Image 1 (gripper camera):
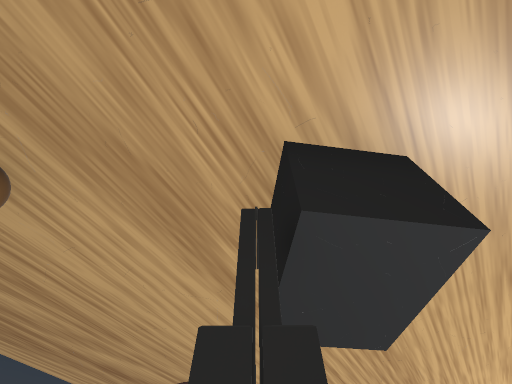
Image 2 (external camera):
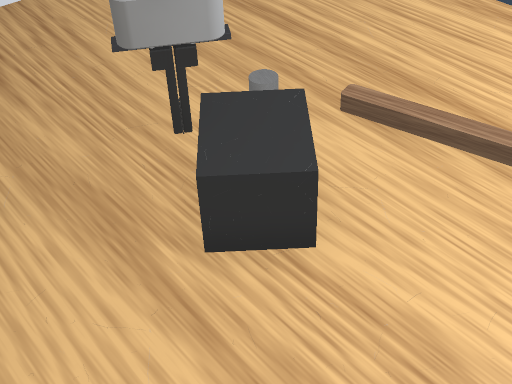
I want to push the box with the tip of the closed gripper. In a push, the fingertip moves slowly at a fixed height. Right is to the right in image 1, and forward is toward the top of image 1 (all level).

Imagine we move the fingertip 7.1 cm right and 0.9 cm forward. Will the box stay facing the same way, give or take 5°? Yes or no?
No
